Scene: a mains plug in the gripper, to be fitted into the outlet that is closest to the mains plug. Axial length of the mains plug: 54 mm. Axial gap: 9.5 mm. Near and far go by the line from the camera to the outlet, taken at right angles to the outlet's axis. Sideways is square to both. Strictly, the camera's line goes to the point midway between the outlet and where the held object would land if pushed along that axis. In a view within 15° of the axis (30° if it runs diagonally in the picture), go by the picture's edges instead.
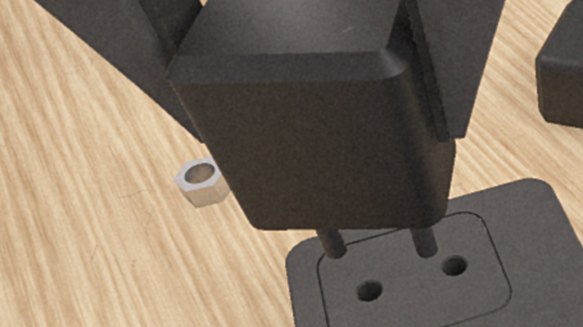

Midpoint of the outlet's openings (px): (412, 278)
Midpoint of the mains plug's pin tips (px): (382, 252)
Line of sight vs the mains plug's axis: 43.7°
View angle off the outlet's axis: 41.1°
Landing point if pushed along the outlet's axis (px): (393, 280)

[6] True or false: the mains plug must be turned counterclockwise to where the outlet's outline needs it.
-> True

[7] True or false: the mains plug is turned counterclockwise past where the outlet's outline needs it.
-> False

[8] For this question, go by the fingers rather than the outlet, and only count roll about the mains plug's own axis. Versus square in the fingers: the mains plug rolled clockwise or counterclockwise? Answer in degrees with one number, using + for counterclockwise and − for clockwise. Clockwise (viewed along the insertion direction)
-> 0.0
